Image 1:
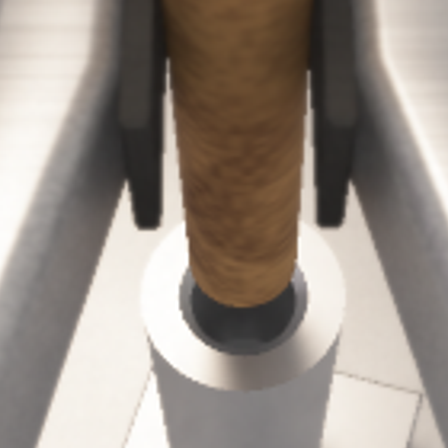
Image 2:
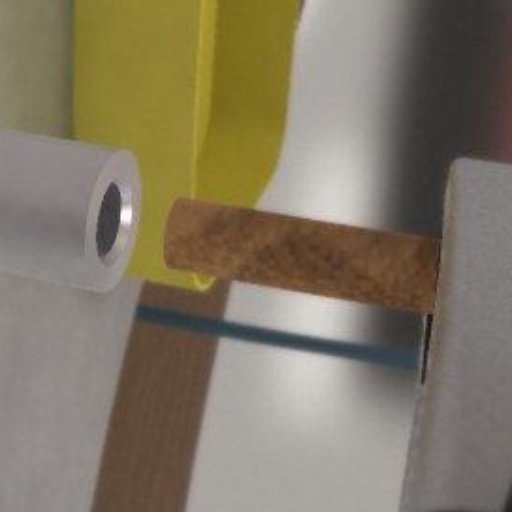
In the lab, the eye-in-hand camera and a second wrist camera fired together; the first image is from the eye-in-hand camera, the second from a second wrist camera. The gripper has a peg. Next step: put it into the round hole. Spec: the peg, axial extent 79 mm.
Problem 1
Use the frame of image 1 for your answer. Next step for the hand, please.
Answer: It's lined up and straight, so slide it straight in.
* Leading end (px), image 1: [242, 257]
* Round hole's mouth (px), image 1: [243, 295]
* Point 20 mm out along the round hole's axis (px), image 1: [242, 225]
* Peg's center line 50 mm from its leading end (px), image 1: [237, 17]
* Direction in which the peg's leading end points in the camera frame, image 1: [0.02, 0.59, 0.81]
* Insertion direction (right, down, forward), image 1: [0.02, 0.60, 0.80]
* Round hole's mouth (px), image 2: [114, 221]
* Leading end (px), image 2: [176, 232]
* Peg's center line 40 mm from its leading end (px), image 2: [408, 272]
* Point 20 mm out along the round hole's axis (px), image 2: [223, 241]
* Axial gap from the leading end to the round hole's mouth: 1.1 cm
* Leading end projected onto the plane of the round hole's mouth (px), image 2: [115, 221]
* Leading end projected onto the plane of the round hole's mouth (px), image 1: [243, 295]
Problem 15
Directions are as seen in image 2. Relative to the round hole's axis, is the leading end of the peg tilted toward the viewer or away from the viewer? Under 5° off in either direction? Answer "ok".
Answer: ok
